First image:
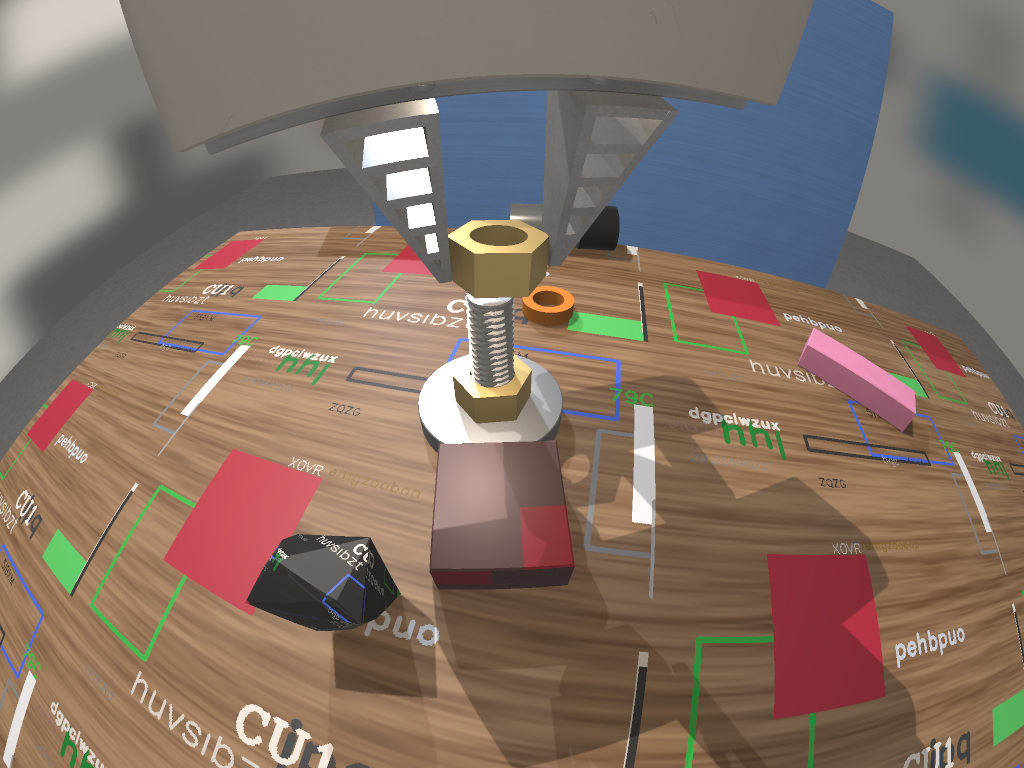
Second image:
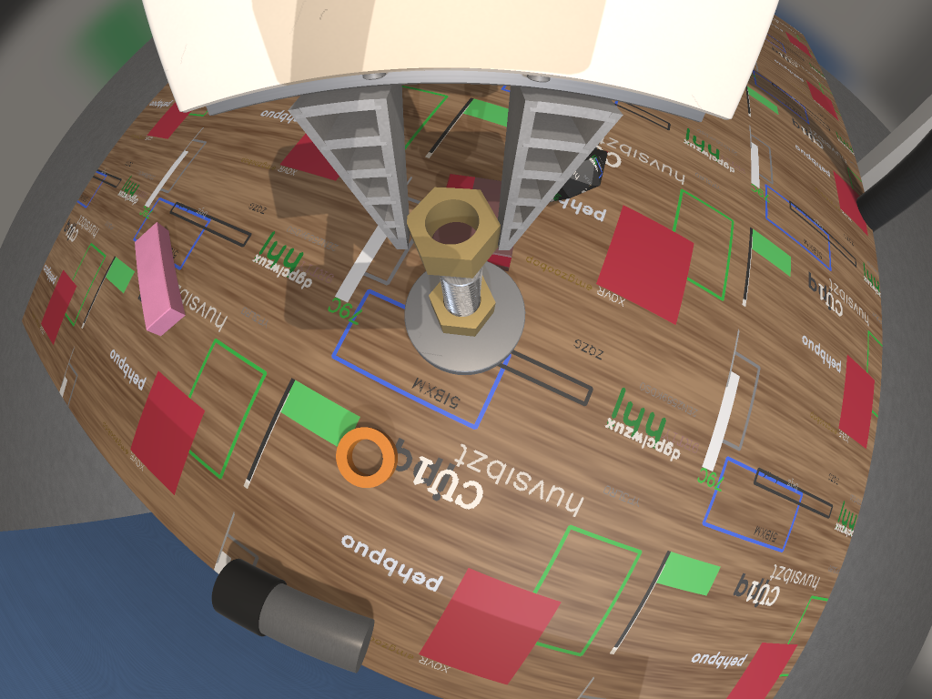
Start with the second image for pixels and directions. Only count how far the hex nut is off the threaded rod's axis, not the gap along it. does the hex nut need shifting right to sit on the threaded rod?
yes
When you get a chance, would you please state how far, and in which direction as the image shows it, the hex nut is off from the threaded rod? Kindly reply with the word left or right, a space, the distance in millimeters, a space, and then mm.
left 1 mm
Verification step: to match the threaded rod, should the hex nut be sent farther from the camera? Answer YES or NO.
NO
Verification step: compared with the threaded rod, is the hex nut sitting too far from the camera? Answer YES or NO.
YES
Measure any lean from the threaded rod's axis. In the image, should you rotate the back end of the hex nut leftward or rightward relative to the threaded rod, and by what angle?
Rightward, 2°
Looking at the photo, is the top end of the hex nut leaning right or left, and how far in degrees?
Left, 2°
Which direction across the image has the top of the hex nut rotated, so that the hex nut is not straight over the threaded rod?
Left
